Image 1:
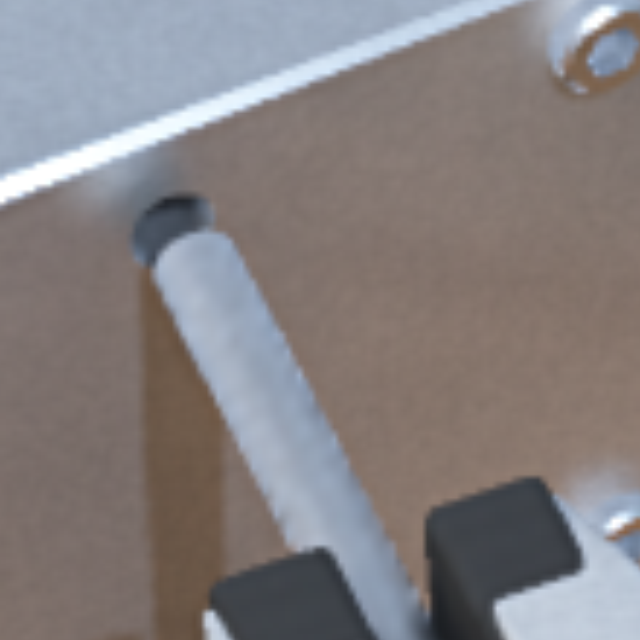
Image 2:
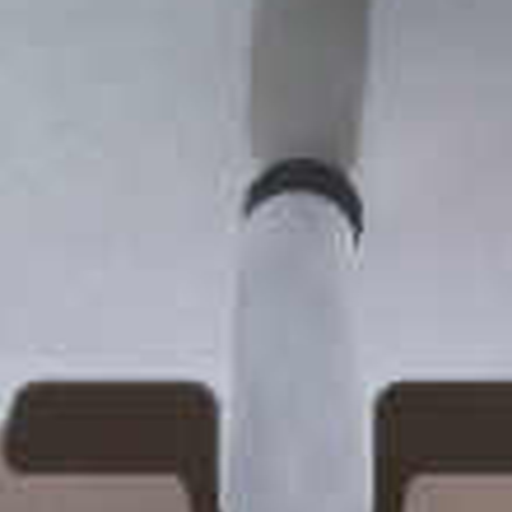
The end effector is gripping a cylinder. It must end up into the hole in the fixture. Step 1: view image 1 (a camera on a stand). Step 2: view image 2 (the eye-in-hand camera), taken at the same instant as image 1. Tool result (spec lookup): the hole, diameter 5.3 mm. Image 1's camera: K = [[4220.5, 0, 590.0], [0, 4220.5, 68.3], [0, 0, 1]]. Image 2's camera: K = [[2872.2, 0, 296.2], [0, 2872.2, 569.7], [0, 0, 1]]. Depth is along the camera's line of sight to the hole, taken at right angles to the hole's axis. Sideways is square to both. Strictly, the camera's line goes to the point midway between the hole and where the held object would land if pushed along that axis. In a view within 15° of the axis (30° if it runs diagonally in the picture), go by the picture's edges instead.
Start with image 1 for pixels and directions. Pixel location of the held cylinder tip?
(195, 264)
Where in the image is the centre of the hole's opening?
(172, 230)
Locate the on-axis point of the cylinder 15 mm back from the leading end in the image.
(286, 440)
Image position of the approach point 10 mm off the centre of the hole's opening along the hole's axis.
(248, 339)
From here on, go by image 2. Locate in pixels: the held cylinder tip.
(296, 247)
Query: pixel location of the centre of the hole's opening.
(302, 216)
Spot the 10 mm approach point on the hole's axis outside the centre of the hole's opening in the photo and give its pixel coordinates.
(277, 300)
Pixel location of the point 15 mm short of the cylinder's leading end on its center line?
(296, 391)
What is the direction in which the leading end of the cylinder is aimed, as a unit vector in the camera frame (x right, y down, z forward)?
[0.00, -0.46, 0.89]
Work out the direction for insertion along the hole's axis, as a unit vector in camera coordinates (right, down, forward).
[0.10, -0.45, 0.89]
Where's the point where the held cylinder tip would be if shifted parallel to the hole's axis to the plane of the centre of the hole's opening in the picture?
(304, 220)
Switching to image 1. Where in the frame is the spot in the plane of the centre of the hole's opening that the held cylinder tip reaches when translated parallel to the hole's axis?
(170, 228)
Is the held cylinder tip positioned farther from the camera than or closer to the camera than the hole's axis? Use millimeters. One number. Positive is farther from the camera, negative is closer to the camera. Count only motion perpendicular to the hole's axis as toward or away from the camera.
0
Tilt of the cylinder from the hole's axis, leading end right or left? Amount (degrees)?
5.3° right
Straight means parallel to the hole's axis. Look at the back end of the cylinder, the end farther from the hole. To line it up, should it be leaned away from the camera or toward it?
Away
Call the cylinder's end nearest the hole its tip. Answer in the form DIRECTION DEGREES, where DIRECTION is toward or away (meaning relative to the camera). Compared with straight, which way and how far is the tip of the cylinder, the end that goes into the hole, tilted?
away 2.7
